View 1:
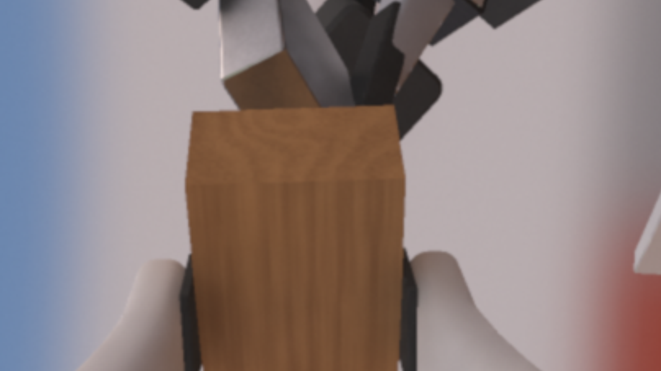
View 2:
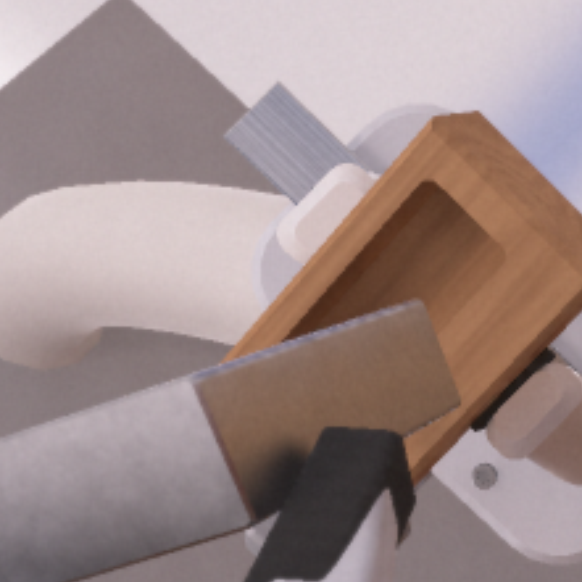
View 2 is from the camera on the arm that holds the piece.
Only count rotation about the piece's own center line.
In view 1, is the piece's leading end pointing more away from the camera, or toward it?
toward
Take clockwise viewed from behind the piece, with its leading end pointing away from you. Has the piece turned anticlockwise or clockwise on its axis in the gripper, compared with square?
anticlockwise
